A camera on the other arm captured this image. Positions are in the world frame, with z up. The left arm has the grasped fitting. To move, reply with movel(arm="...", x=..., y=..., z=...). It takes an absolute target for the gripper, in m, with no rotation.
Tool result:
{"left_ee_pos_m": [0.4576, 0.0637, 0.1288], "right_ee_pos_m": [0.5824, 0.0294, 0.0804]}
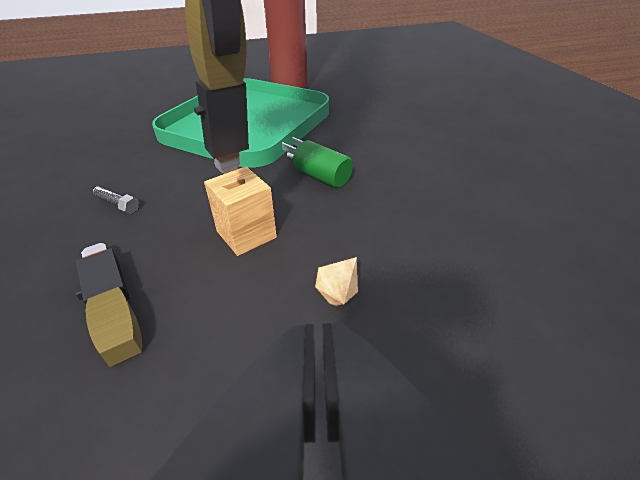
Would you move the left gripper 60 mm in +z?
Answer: movel(arm="left", x=0.4576, y=0.0637, z=0.1888)
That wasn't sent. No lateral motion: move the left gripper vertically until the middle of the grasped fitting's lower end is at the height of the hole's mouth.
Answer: movel(arm="left", x=0.4576, y=0.0637, z=0.1110)
